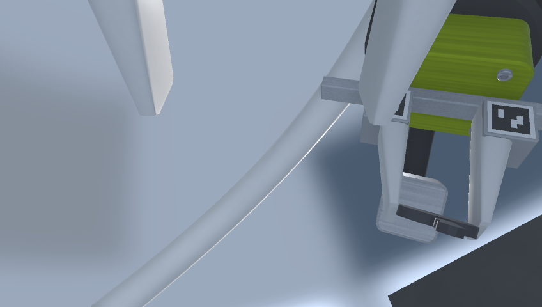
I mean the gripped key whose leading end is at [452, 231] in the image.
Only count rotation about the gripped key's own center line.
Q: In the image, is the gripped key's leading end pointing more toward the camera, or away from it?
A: Toward
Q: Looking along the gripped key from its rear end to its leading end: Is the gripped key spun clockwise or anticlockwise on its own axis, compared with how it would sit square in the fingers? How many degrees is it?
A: 4 degrees anticlockwise
